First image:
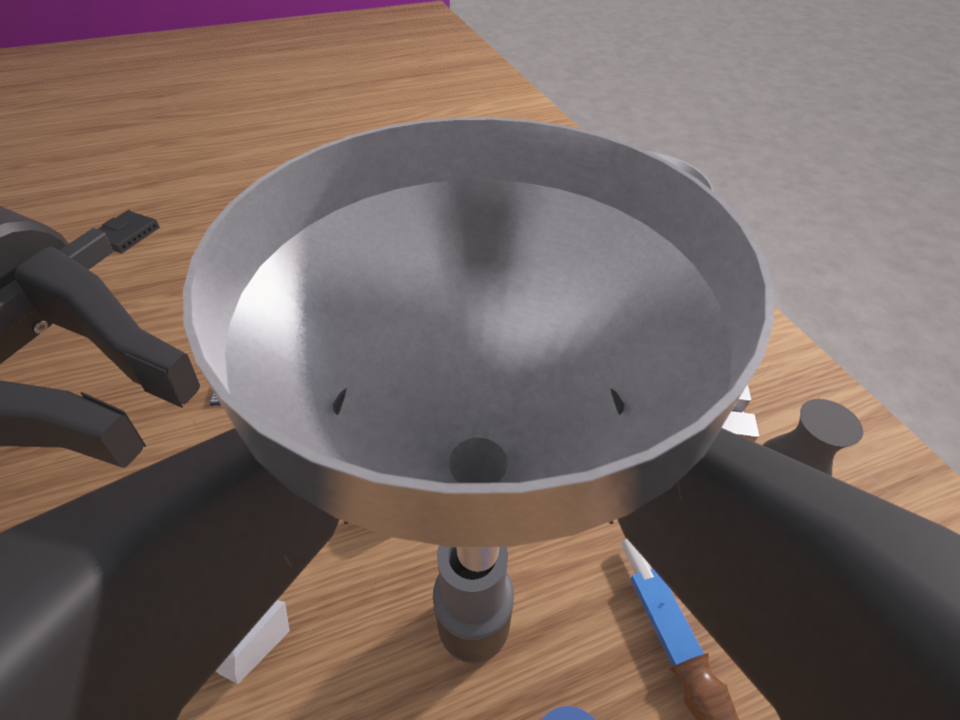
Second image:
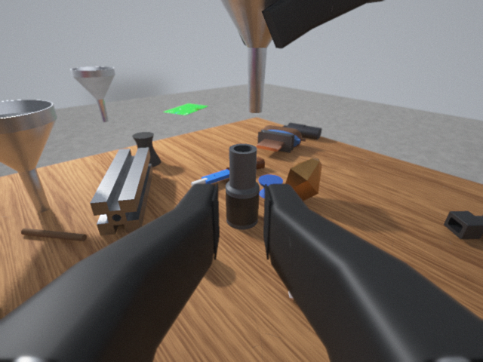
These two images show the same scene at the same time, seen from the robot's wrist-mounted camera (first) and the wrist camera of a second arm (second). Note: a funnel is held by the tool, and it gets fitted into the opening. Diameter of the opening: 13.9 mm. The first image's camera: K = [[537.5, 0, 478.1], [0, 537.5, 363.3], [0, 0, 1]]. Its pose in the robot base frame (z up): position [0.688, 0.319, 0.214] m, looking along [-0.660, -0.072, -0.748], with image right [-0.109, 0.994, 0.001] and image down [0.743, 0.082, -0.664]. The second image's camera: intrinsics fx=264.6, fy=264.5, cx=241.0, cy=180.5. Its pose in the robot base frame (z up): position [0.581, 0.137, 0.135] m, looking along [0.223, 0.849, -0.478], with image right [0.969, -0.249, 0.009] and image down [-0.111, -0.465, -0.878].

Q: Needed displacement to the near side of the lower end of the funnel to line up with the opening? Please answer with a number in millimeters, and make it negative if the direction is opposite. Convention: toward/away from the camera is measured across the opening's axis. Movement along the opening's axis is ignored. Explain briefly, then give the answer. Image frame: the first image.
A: The first image: leading end at [477, 550], opening at [472, 555]
The second image: leading end at [255, 111], opening at [243, 148]
Let g be the gap along the axis, d the offset away from the first image's camera, and s the offset to the right in the first image
s ≈ 1.4 mm
In the first image it looks 1.0 mm out along the axis: 0.37 g + 0.93 d - 0.01 s = 1.0
In the second image it looks 25.8 mm out along the axis: 0.93 g - 0.14 d + 0.34 s = 25.8
Solving: g = 25.8 mm, d = -9.2 mm
=> -9.2
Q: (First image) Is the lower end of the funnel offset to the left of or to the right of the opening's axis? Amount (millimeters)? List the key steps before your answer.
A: Leading end at [477, 550], opening at [472, 555]
Gap along the axis ≈ 25.8 mm
Pushed straight in, it lands at [477, 588]
Its miss has a component of 5.1 px right
Scale that way ≈ 3.59 px/mm
Offset = 5.1 / 3.59 = 1.4 mm
=> 1.4 mm right
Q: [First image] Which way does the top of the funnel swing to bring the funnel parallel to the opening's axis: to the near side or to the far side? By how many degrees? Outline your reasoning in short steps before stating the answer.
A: If it were straight, the funnel would be seen about 22° from end-on
It's seen about 22° from end-on
Its top leans 22 - 22 = 0°
=> 0 degrees
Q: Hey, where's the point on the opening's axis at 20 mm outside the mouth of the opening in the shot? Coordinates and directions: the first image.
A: [471, 524]
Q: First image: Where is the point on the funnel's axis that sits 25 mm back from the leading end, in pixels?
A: [478, 500]
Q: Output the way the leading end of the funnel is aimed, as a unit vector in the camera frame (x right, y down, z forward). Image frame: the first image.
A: [0.00, 0.66, 0.75]
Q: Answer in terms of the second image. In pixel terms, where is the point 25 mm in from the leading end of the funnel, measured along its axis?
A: [256, 72]
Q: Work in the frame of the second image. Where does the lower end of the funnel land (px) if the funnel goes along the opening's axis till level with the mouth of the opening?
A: [253, 146]
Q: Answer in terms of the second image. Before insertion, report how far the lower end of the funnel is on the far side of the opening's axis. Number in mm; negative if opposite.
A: +5.0
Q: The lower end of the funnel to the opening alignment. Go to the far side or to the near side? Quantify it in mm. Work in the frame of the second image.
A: 5.0 mm to the near side
